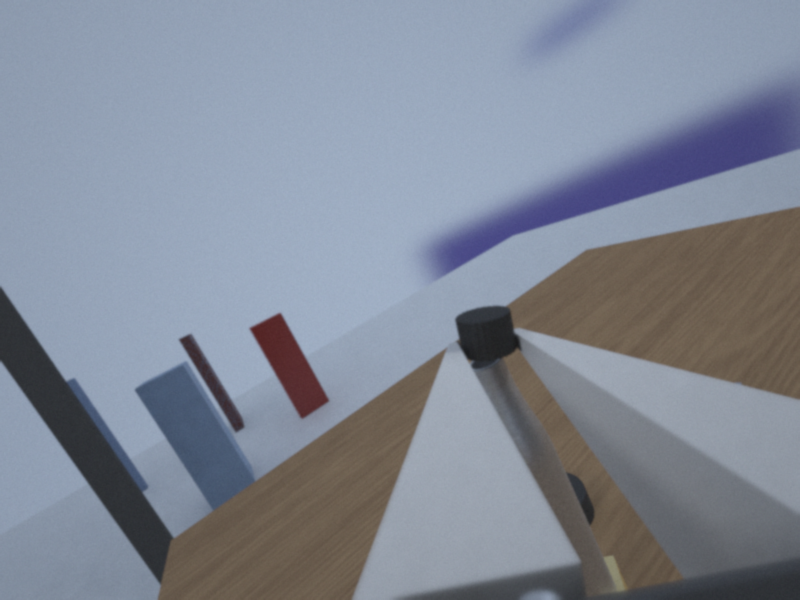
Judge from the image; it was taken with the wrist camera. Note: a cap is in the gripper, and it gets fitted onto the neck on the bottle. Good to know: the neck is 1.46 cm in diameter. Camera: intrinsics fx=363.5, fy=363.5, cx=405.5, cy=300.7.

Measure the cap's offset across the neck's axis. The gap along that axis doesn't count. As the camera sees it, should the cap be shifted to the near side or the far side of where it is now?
the far side
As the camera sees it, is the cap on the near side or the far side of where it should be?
the near side
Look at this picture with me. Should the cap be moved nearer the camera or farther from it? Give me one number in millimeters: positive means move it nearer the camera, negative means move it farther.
-4.0 mm
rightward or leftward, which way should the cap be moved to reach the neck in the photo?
leftward
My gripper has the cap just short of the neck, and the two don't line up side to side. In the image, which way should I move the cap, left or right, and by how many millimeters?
Left, 3.5 mm
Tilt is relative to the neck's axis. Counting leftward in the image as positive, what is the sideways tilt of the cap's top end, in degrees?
-12°
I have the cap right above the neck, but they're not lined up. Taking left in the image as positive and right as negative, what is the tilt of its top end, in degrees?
-12°
